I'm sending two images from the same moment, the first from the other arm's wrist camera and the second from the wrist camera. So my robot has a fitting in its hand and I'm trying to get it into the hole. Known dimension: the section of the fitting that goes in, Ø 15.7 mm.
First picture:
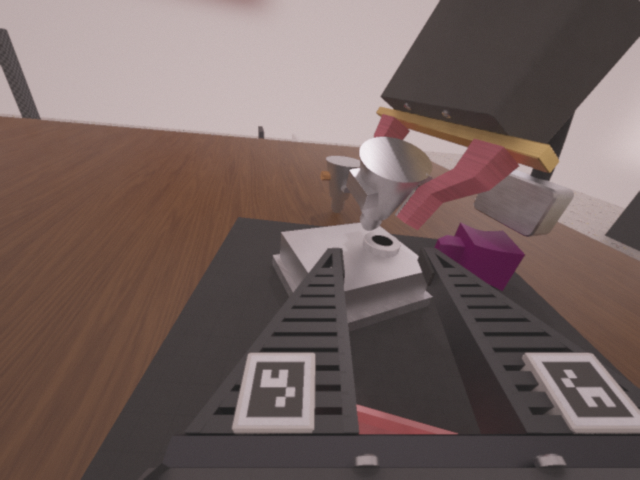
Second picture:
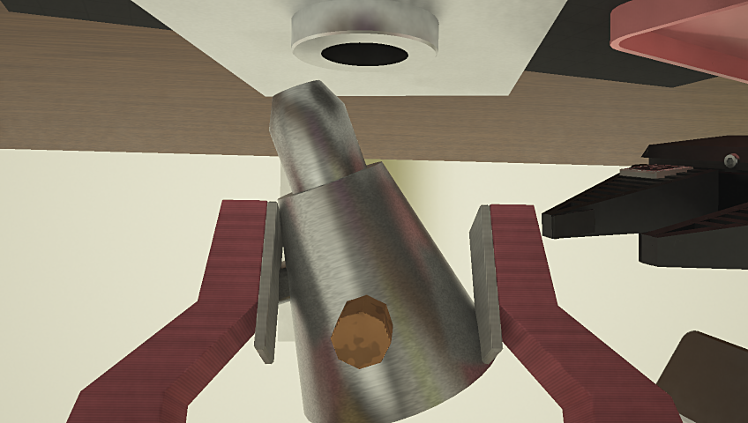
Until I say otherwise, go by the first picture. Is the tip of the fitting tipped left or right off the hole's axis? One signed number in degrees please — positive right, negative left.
-6
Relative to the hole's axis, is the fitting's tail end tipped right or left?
Right
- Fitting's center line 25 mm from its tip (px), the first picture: [377, 202]
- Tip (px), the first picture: [368, 226]
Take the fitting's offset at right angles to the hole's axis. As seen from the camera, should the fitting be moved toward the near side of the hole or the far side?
near
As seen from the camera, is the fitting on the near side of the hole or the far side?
far
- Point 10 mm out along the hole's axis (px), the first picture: [385, 228]
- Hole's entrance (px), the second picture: [364, 55]
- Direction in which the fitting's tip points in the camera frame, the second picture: [-0.34, -0.93, -0.12]
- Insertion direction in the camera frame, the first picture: [-0.13, 0.85, 0.51]
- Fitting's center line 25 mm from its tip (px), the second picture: [340, 208]
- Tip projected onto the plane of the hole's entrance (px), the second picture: [296, 62]
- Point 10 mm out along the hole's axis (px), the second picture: [363, 108]
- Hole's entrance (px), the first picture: [382, 240]
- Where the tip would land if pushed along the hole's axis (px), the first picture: [366, 232]
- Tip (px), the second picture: [296, 88]
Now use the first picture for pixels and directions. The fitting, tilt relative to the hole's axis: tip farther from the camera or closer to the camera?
Farther
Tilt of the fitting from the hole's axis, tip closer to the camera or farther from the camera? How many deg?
21° farther
